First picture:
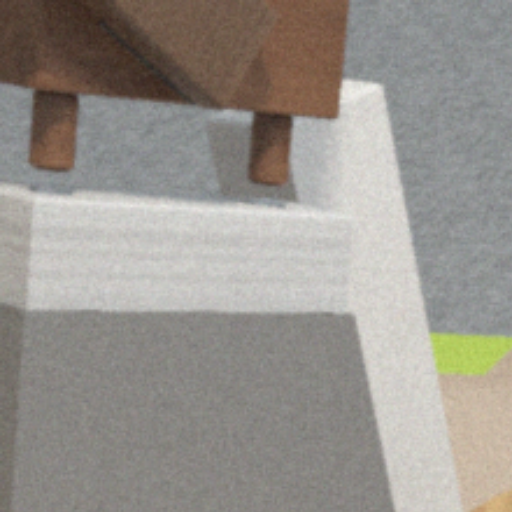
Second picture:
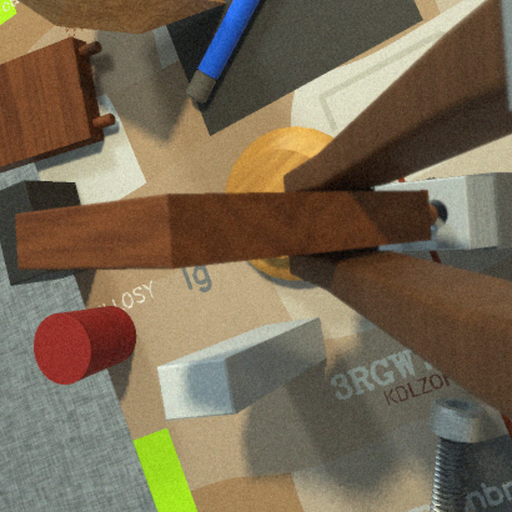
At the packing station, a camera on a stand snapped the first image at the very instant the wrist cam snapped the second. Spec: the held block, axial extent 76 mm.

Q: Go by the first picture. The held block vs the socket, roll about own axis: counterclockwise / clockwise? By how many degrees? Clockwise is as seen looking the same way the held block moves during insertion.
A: 0°
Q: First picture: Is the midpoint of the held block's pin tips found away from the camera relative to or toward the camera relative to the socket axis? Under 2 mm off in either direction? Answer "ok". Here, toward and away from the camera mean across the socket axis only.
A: ok
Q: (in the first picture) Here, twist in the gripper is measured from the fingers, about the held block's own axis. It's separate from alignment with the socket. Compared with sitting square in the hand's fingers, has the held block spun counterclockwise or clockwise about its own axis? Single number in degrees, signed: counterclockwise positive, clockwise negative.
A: 0
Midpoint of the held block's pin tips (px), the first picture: x=164, y=177
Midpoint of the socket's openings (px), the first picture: x=163, y=198
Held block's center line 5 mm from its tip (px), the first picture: x=167, y=137
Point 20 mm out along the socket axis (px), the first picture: x=175, y=36
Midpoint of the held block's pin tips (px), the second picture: x=369, y=219
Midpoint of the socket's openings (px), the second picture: x=375, y=218
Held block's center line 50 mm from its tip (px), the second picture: x=206, y=229
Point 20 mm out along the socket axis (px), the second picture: x=321, y=222
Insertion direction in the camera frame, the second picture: [0.69, -0.03, 0.72]
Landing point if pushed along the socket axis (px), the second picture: x=376, y=218
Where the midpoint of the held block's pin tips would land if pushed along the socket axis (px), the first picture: x=162, y=198
